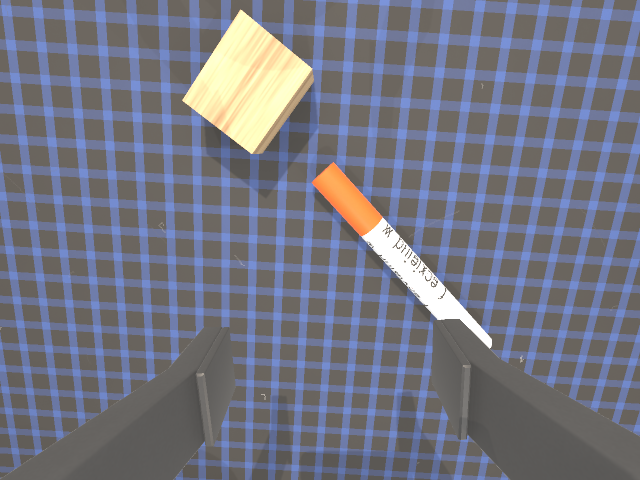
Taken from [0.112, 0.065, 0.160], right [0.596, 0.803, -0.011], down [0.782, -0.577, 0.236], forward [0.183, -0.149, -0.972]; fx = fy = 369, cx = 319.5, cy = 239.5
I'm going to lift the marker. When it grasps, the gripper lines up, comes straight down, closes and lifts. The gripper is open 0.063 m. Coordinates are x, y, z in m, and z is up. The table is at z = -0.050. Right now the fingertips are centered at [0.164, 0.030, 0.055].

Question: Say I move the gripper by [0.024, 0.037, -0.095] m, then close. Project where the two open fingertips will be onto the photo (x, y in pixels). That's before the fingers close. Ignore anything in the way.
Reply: [350, 262] and [462, 258]

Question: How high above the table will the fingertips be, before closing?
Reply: 0.010 m

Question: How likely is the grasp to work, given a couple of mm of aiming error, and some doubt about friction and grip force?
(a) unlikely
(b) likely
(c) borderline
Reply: c

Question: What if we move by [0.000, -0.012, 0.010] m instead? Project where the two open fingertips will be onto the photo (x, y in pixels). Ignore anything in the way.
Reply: [194, 395] and [406, 389]

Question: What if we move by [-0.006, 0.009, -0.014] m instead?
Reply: [251, 310] and [433, 304]

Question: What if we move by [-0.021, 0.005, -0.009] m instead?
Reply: [208, 288] and [401, 281]

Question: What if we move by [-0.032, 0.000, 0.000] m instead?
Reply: [164, 280] and [373, 272]

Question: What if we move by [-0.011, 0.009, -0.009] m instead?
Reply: [240, 304] and [430, 298]

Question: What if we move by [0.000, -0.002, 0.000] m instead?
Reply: [227, 361] and [425, 354]

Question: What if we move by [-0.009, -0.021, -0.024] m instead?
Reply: [189, 335] and [353, 329]
